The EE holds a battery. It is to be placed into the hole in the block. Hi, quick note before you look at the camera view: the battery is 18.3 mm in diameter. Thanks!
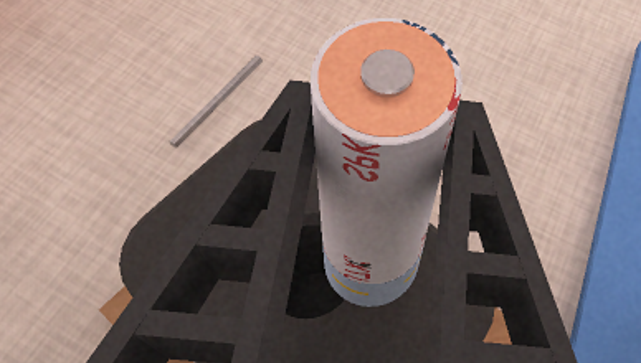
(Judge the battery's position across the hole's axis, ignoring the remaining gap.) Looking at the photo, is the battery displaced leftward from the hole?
No
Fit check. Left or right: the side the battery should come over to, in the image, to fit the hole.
Left
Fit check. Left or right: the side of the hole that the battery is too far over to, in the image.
Right
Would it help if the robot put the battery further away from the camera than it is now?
Yes
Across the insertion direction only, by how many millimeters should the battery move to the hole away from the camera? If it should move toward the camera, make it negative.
+3 mm
